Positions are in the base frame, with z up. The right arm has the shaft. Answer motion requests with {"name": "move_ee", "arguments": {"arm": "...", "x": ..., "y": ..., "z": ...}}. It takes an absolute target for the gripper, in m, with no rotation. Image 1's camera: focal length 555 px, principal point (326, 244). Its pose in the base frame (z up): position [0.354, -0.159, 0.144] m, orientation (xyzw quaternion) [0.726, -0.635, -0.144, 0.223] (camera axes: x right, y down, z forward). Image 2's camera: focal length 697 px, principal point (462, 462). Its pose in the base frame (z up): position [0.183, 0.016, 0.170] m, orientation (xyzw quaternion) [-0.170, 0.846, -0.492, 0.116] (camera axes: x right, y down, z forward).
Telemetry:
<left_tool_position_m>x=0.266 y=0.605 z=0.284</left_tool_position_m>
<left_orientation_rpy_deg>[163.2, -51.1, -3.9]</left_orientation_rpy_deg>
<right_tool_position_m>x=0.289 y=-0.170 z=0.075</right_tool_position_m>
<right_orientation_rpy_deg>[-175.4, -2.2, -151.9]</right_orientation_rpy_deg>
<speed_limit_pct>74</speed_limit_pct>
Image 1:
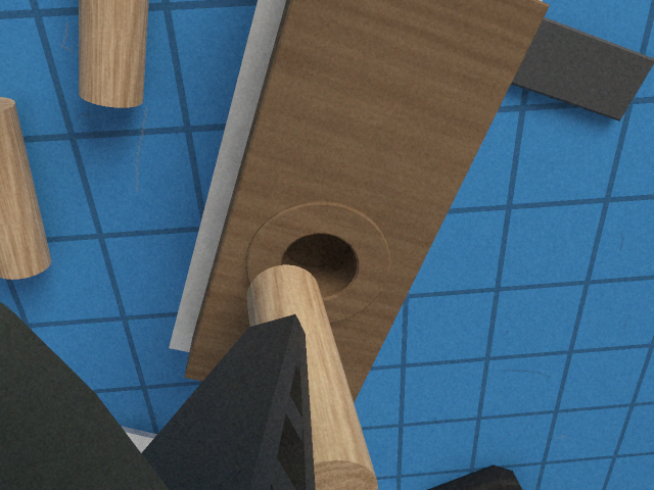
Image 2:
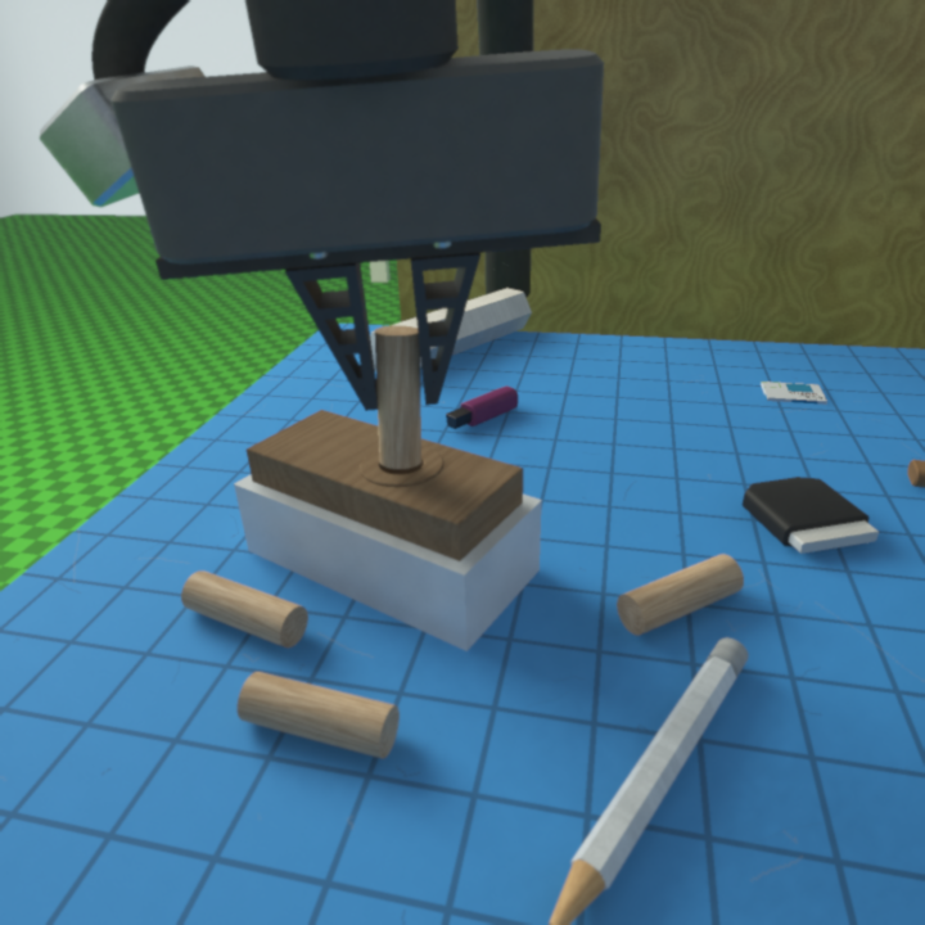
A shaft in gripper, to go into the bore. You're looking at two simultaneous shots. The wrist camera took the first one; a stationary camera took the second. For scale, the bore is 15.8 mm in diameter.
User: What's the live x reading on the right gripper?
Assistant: 0.289 m
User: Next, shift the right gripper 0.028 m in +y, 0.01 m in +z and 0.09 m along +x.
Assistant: {"name": "move_ee", "arguments": {"arm": "right", "x": 0.379, "y": -0.142, "z": 0.085}}
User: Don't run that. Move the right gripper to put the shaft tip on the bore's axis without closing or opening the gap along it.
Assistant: {"name": "move_ee", "arguments": {"arm": "right", "x": 0.293, "y": -0.177, "z": 0.075}}
